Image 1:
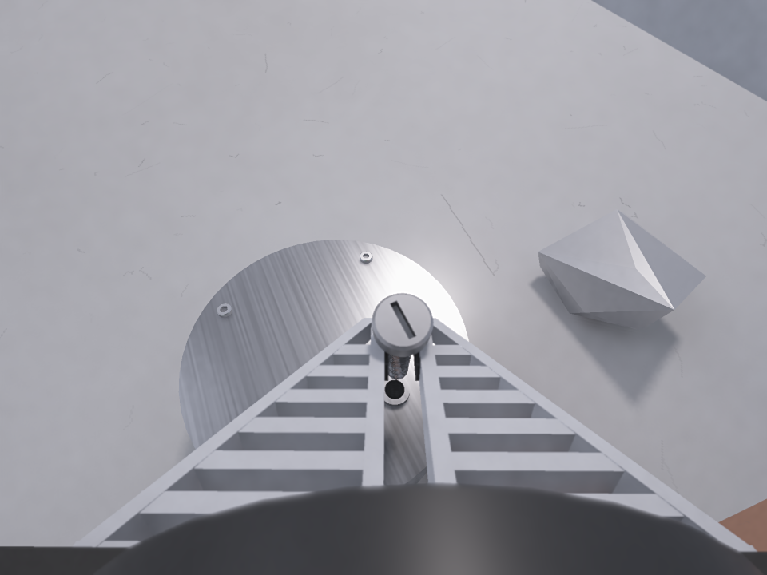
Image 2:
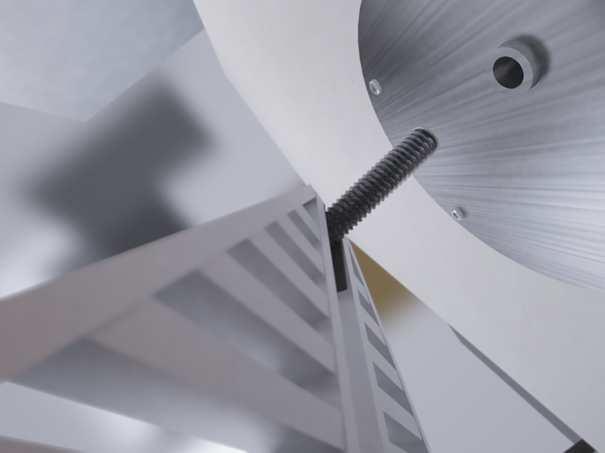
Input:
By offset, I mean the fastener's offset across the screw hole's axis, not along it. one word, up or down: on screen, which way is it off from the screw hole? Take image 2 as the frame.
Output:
down
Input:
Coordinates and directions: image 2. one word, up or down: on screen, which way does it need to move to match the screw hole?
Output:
up
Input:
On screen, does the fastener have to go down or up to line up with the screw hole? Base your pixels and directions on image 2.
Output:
Up
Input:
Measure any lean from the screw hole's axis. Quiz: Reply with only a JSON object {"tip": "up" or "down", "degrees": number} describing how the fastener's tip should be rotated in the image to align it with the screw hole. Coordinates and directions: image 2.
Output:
{"tip": "down", "degrees": 5}
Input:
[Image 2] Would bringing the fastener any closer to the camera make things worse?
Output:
Yes
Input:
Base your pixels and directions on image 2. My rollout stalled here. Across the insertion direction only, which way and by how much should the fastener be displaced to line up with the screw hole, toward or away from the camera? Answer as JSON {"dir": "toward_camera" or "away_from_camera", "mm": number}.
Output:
{"dir": "away_from_camera", "mm": 0.9}
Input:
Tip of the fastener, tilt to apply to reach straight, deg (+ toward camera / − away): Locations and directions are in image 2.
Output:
6°
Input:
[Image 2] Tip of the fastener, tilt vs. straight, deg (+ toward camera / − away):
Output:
-6°
